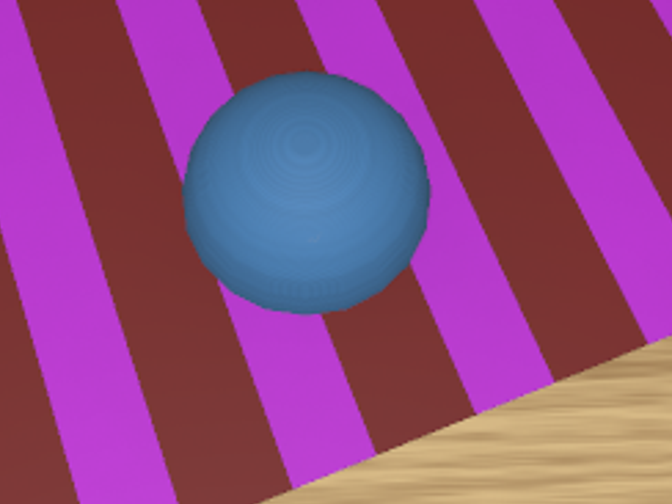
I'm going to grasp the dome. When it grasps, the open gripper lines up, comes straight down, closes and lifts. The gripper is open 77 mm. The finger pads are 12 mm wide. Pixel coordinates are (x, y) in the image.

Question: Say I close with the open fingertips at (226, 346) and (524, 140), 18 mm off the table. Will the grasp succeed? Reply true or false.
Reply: false
